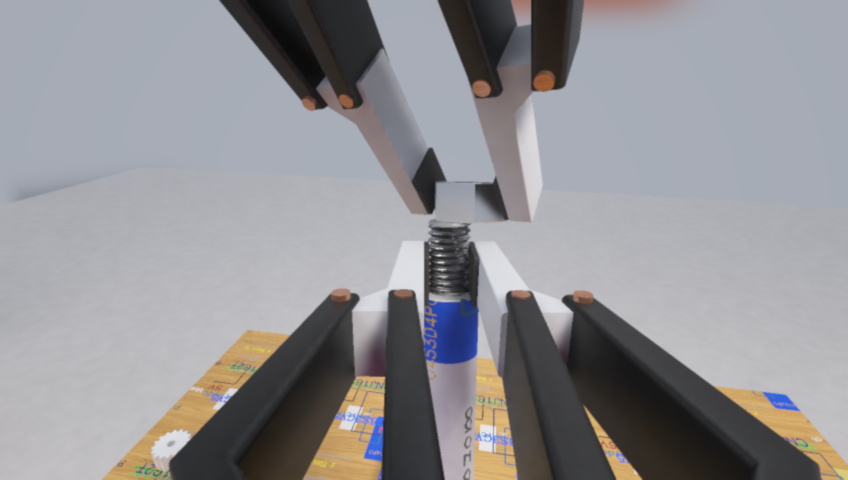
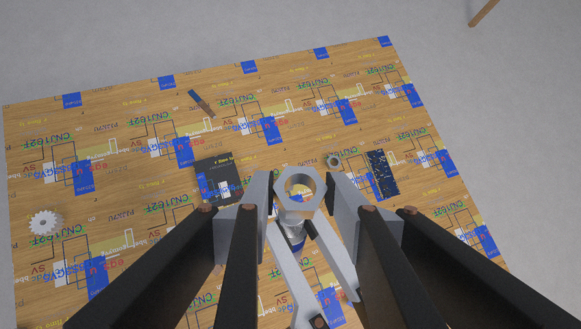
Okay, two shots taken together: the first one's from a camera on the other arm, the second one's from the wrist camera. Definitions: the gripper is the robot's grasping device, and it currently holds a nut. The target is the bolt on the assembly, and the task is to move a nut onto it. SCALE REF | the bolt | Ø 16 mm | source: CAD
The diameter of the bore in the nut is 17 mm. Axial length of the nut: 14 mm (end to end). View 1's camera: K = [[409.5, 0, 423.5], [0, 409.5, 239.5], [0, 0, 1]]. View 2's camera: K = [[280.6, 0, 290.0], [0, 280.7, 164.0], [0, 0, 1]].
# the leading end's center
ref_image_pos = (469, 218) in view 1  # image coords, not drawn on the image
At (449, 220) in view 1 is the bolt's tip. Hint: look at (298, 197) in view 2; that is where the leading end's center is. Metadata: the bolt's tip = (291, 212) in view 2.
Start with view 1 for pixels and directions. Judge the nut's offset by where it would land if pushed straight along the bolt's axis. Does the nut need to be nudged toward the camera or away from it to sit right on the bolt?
Toward it

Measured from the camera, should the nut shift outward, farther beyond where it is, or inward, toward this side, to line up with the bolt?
Inward

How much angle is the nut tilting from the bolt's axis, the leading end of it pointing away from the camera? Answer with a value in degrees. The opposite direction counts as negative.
0.0

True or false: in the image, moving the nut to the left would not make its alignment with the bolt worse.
True

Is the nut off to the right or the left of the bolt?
It's off to the right.
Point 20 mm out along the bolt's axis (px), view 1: (450, 164)
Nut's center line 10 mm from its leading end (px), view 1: (470, 192)
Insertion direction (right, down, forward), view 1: [-0.01, 0.98, 0.17]
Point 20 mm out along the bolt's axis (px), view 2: (293, 198)
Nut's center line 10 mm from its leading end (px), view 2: (299, 190)
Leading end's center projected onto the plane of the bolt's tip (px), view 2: (298, 197)
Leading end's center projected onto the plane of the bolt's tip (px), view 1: (469, 219)
